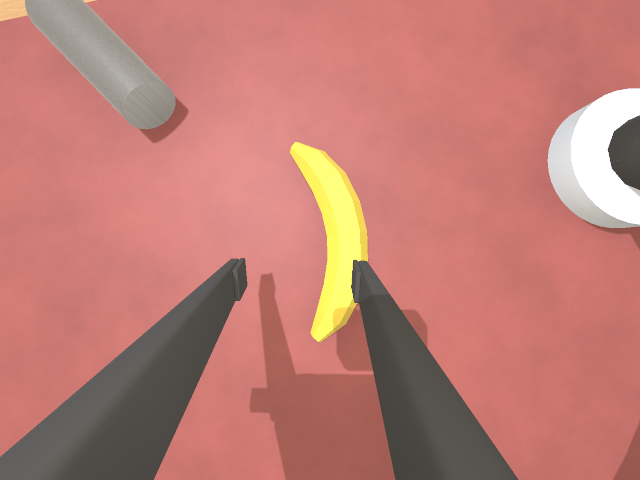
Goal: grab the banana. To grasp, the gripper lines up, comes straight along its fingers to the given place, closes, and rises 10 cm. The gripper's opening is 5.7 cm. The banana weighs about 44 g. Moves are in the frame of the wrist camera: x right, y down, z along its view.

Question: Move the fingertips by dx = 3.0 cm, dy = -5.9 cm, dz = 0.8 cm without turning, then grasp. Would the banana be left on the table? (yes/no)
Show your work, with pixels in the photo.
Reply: Open fingertips: (303, 166) and (402, 168)
Their height above the table: 3.3 cm
Way in: clear.
Between the pads: nothing. They close 0.8 cm short of it.
Answer: yes

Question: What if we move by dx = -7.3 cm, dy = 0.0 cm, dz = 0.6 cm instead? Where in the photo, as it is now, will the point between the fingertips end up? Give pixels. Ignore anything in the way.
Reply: (169, 271)

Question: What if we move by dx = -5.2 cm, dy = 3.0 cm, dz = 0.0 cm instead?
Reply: (204, 328)

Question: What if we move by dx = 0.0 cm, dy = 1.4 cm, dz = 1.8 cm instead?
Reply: (301, 291)

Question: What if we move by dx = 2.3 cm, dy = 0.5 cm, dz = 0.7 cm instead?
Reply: (340, 280)
